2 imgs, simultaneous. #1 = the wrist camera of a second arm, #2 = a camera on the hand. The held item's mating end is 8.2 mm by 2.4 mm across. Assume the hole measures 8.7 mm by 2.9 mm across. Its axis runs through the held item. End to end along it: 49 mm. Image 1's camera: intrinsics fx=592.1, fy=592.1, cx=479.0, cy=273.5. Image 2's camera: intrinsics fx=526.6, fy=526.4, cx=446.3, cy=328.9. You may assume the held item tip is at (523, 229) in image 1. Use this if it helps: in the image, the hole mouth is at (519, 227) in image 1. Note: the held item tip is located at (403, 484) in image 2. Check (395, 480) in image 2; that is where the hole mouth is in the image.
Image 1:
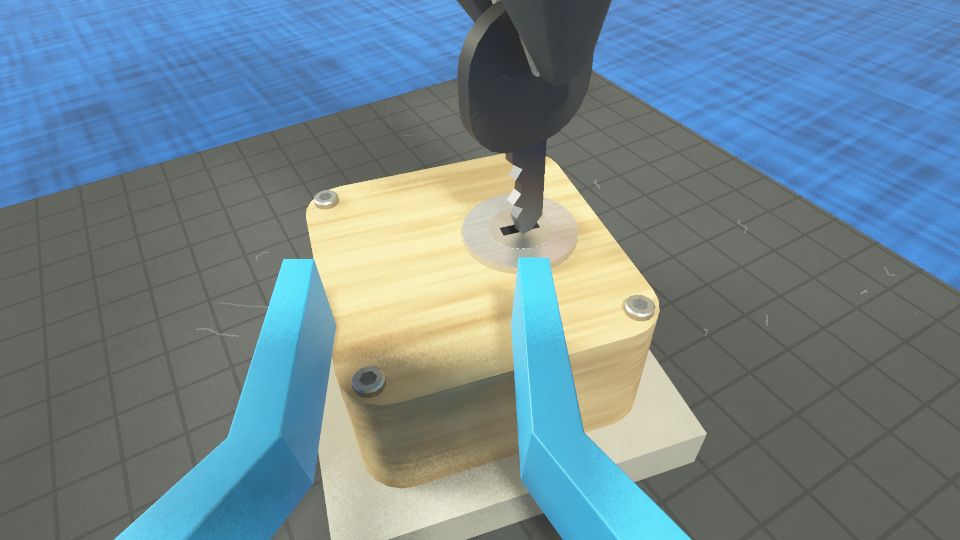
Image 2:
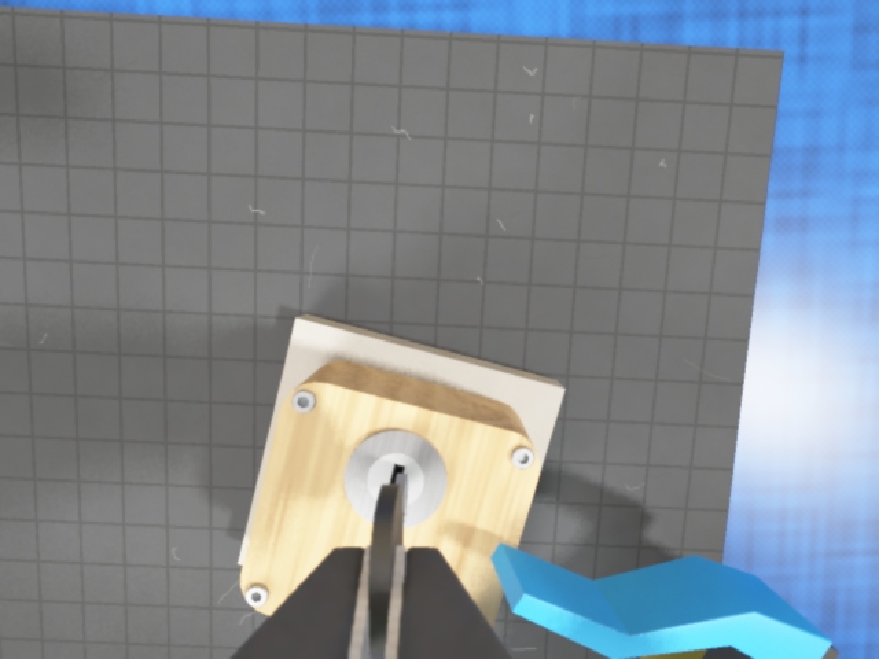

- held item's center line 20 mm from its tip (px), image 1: (525, 150)
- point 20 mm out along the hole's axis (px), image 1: (522, 150)

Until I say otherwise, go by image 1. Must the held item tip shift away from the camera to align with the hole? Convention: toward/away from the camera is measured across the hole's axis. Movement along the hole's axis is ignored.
yes

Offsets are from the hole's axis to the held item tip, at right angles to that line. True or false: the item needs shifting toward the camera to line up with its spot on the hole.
False
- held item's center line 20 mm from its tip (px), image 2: (396, 524)

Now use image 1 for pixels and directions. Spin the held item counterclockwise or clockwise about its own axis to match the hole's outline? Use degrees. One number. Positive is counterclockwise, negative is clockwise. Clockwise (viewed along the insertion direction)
-15.0
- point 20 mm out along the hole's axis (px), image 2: (387, 519)
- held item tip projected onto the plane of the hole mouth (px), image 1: (523, 233)
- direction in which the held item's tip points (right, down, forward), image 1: [0.03, 0.72, 0.70]
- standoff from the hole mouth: 1.2 mm
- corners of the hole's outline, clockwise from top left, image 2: (394, 463), (405, 466), (397, 498), (385, 495)
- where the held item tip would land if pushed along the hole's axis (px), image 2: (403, 482)

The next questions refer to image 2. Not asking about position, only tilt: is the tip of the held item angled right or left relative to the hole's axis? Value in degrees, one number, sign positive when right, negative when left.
0.0

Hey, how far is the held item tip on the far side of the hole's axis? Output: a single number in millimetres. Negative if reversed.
0.1
